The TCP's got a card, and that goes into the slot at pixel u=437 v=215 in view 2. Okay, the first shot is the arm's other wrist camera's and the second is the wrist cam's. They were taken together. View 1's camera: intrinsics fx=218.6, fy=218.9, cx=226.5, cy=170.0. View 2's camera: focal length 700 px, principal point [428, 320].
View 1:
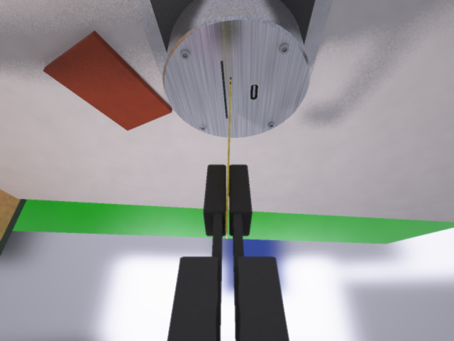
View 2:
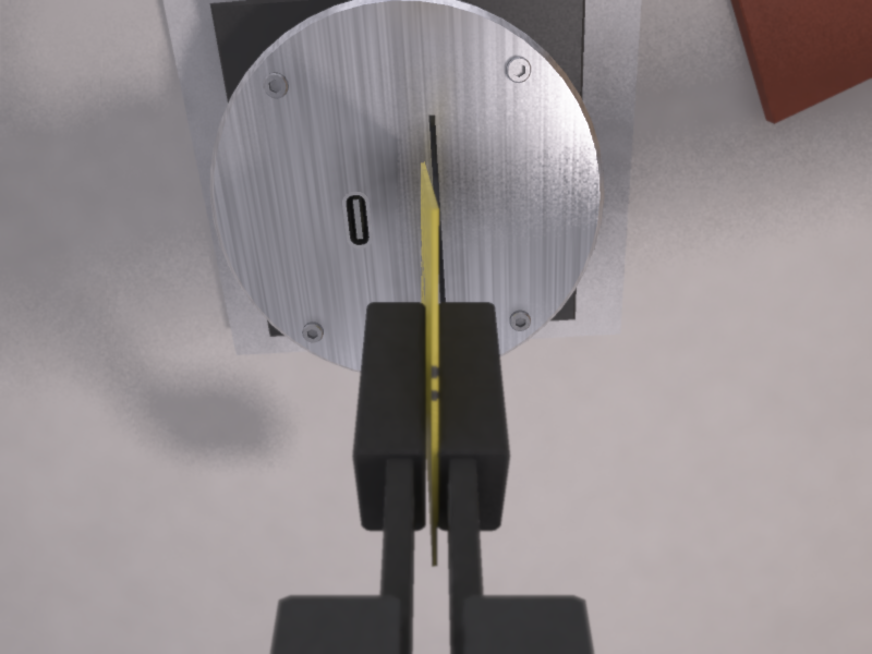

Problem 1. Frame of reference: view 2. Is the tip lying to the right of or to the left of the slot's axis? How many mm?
left, 4 mm
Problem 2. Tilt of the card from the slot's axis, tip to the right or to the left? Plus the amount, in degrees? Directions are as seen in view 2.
left, 2°
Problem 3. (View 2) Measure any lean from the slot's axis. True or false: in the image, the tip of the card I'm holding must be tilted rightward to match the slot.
True
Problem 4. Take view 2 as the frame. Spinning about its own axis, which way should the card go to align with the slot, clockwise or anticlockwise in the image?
It should go anticlockwise.
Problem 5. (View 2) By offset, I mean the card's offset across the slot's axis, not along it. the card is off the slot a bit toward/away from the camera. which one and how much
away, 8 mm
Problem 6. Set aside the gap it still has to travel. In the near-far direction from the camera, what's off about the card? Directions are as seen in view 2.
It's too far from the camera.
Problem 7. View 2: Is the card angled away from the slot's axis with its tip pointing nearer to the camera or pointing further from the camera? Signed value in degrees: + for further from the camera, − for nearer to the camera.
9
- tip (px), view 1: [230, 106]
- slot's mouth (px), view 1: [224, 93]
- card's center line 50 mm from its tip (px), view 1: [228, 174]
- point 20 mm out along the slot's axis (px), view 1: [224, 113]
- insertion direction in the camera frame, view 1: [0.00, -0.87, 0.49]
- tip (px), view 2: [422, 268]
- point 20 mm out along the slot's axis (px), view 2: [438, 239]
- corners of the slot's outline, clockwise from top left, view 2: [428, 117], [435, 117], [445, 302], [440, 302]
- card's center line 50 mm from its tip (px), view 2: [428, 325]
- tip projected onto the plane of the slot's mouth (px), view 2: [423, 241]
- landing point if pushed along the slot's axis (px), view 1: [230, 85]
